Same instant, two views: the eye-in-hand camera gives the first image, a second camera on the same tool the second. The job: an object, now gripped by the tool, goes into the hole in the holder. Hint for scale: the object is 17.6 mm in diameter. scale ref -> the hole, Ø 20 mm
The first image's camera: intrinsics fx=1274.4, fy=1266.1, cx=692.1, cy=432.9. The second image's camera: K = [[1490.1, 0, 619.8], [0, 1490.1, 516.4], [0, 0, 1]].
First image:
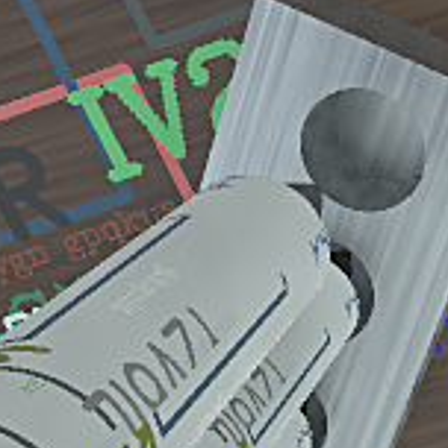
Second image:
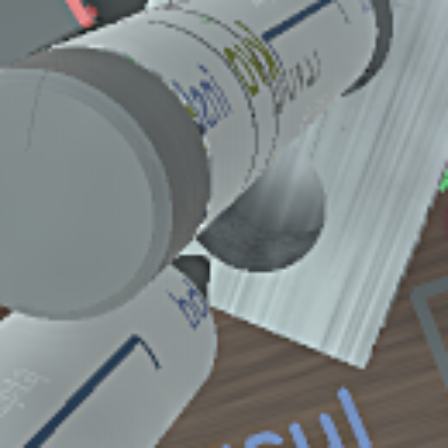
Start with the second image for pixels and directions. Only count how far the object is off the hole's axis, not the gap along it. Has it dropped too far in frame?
Yes
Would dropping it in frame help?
No
